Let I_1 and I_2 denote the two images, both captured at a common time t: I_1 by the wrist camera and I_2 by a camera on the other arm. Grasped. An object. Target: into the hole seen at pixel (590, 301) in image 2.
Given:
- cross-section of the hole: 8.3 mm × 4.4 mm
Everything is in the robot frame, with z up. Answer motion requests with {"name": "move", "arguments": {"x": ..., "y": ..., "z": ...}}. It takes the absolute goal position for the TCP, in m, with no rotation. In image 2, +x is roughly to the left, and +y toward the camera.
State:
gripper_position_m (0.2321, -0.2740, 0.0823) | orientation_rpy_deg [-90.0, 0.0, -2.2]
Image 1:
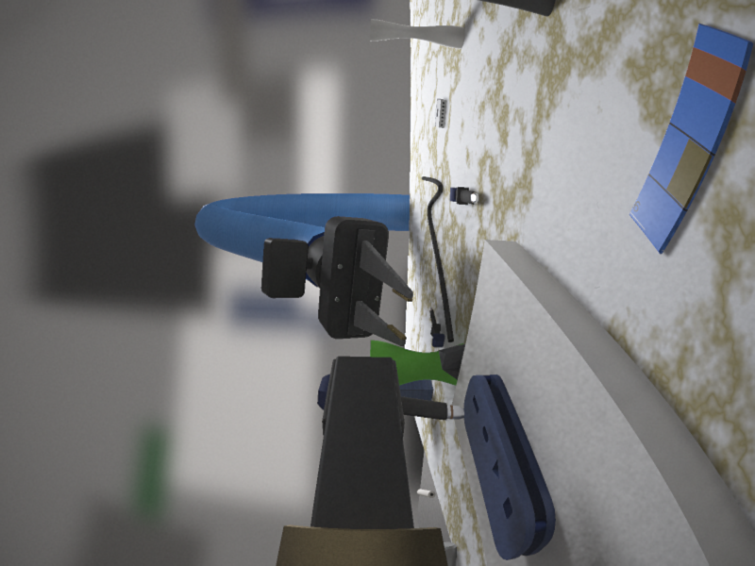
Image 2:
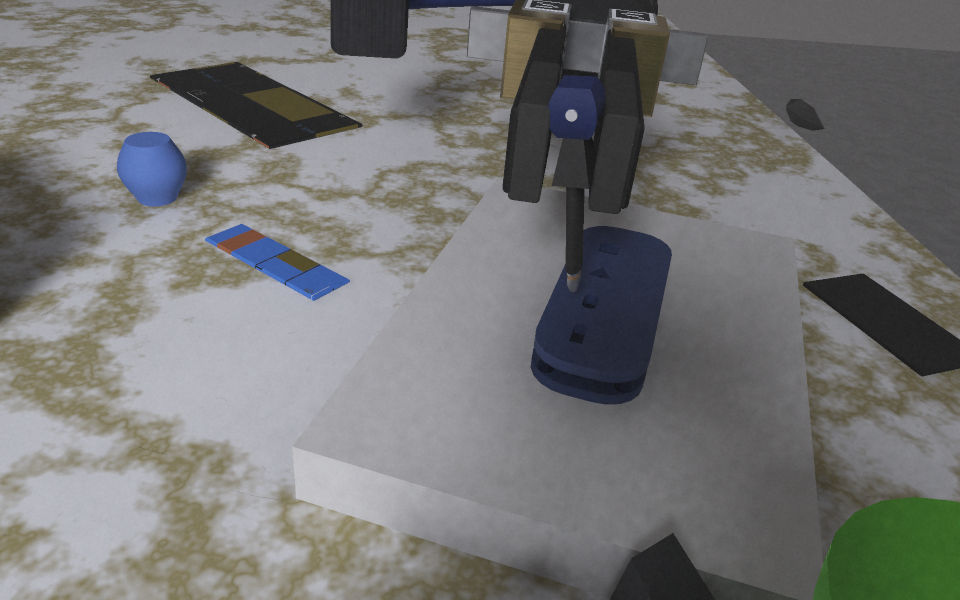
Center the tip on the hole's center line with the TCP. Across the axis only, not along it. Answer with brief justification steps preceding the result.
Now at (0.2321, -0.2740, 0.0823)
Move by (-0.0065, -0.0079, 0.0000)
x: 0.2321 - 0.0065 = 0.2256
y: -0.2740 - 0.0079 = -0.2819
z: 0.0823 + 0.0000 = 0.0823
Answer: {"name": "move", "arguments": {"x": 0.2256, "y": -0.2819, "z": 0.0823}}
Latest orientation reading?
[-90.0, 0.0, -2.2]
